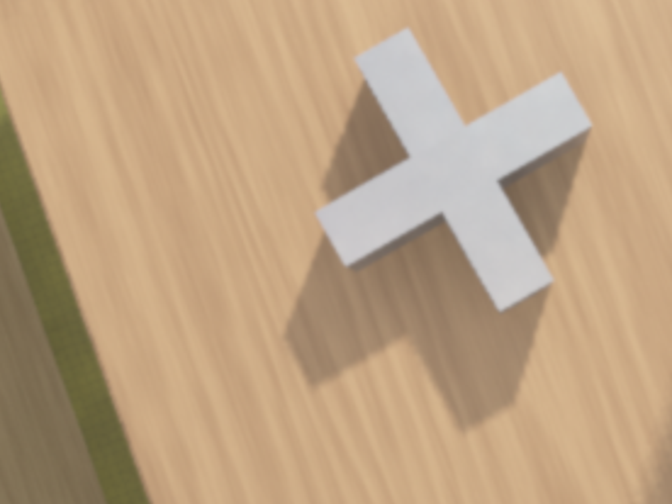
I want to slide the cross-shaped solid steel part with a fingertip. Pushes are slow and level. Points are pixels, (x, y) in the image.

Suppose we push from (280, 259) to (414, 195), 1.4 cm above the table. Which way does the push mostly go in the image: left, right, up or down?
right

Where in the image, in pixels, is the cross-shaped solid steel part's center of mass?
(455, 175)

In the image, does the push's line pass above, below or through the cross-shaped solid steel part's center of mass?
Through it

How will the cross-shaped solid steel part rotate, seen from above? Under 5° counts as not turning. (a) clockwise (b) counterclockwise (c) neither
c
